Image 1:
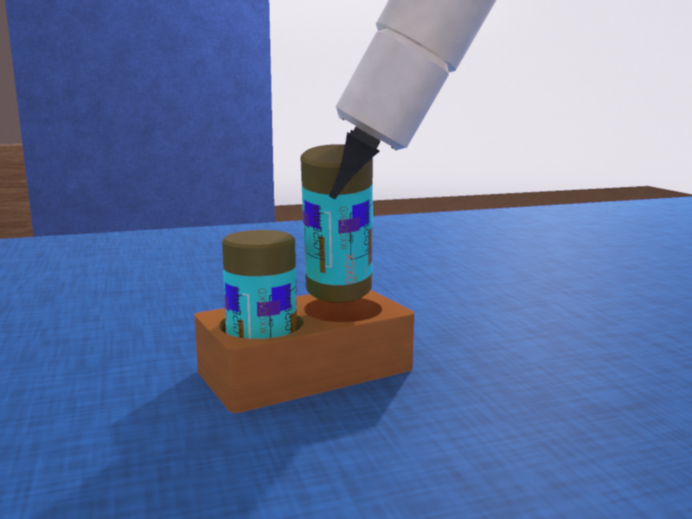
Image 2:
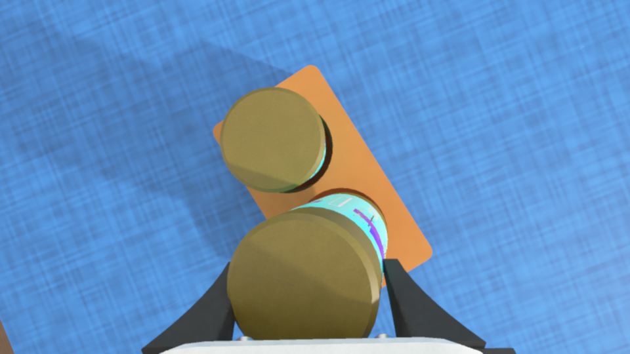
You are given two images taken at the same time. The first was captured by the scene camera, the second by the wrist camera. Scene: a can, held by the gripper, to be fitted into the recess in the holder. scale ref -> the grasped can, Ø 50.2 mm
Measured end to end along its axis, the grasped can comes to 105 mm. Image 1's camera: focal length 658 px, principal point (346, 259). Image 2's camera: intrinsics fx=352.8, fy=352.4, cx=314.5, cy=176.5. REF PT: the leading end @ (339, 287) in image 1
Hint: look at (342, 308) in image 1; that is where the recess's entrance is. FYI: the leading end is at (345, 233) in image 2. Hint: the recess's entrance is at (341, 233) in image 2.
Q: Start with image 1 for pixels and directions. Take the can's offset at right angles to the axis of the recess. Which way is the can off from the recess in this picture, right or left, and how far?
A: Left, 3 mm
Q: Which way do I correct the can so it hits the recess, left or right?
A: right
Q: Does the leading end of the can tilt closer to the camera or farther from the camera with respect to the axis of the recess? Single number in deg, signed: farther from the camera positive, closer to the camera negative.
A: 11
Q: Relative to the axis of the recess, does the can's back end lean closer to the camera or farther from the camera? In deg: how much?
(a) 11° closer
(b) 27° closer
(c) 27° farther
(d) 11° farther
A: a
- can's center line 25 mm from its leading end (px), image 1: (338, 257)
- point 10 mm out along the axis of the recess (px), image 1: (342, 295)
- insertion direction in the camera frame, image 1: [0.00, 0.97, 0.26]
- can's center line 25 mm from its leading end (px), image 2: (338, 242)
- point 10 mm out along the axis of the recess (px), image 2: (342, 236)
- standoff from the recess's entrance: 16 mm
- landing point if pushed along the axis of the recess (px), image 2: (344, 229)
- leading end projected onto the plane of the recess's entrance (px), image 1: (339, 307)
